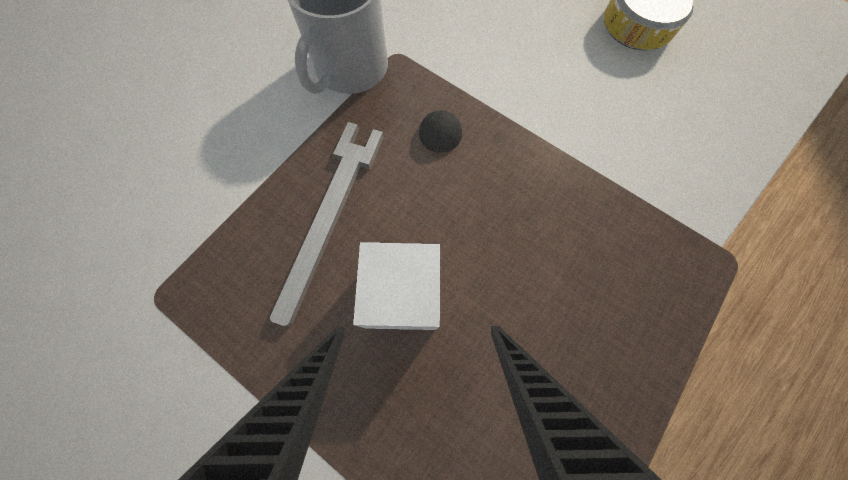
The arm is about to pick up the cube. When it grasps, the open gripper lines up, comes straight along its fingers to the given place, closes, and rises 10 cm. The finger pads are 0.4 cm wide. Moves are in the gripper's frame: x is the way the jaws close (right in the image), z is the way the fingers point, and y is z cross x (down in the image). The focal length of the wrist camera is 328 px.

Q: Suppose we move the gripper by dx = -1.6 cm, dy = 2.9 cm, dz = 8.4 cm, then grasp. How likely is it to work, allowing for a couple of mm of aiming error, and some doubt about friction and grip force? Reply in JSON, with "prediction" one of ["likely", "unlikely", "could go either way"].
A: {"prediction": "likely"}

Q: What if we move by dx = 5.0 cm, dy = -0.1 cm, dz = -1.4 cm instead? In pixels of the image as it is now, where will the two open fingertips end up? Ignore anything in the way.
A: (446, 346) and (604, 344)

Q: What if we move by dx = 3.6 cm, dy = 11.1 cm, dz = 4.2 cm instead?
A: (417, 430) and (518, 429)

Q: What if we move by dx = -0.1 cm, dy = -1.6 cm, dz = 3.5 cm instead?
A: (353, 274) and (478, 273)
